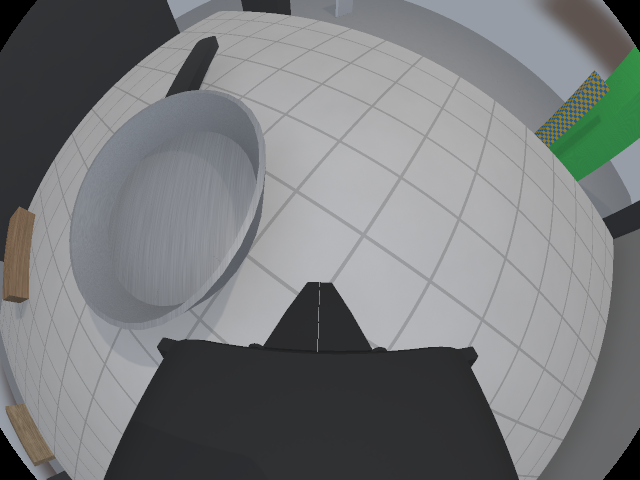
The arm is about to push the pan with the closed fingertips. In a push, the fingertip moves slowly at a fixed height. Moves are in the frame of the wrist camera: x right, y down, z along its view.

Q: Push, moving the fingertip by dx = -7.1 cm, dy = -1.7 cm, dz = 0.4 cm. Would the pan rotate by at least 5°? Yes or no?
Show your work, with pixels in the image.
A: The push goes from (319, 287) to (193, 251).
In the image, it goes mostly left.
The center of mass is at (163, 192). Projected to the push's height, it's at (160, 189).
The push's line passes below the center of mass.
Pushing left, below the center of mass, turns it clockwise.
Answer: Yes

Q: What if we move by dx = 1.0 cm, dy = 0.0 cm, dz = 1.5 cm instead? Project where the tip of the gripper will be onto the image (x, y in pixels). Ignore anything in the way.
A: (338, 281)

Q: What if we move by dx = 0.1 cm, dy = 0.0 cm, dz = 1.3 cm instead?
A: (321, 282)
